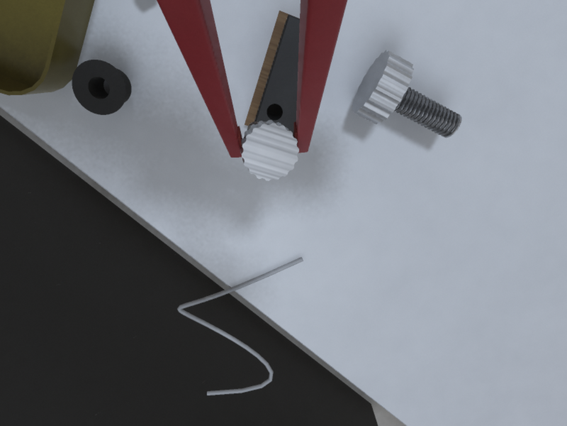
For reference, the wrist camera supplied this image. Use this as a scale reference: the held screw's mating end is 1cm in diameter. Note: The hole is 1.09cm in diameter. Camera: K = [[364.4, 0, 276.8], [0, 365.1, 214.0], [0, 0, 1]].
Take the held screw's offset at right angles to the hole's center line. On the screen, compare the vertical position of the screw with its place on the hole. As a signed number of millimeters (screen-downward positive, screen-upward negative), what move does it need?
-5 mm

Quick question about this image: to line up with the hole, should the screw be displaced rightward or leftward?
It should be displaced rightward.

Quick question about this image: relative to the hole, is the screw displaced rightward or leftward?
It's displaced leftward.

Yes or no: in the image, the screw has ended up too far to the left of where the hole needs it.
Yes

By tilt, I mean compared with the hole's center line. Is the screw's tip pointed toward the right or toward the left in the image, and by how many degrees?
Toward the left, 7.4°

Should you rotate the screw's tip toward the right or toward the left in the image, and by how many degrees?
Toward the right, 7.4°
